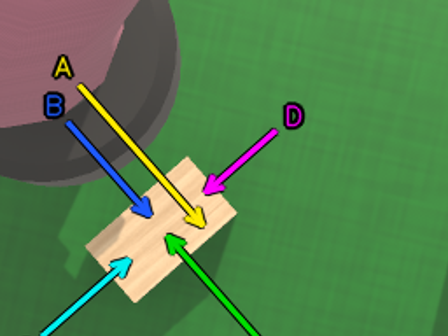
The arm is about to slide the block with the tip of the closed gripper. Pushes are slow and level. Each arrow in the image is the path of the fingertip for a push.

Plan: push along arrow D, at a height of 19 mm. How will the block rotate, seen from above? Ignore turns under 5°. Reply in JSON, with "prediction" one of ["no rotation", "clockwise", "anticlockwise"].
{"prediction": "no rotation"}
